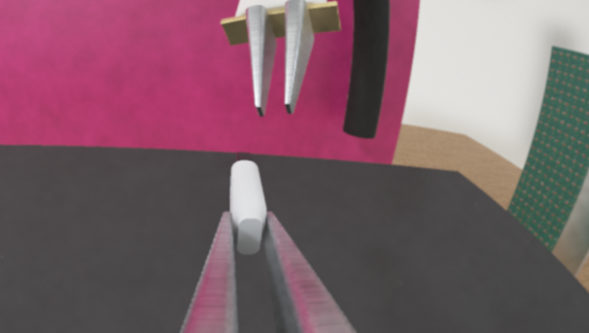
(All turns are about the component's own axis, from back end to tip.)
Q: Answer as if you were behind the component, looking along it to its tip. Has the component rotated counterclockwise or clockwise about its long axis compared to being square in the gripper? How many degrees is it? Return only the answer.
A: 1.8° clockwise
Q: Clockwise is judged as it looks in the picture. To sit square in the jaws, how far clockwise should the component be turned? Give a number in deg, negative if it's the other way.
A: -1.8
